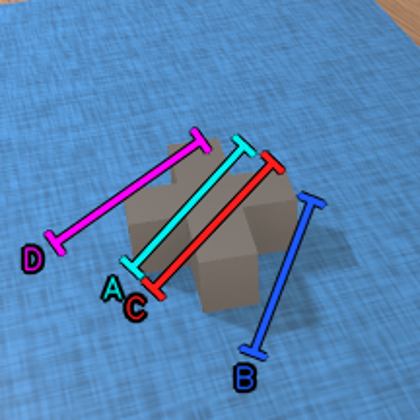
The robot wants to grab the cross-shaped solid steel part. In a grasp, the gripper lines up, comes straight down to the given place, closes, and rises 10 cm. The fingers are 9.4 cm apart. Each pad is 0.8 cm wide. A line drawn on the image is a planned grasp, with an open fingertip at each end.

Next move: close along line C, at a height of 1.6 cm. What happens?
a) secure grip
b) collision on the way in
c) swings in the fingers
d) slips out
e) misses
a
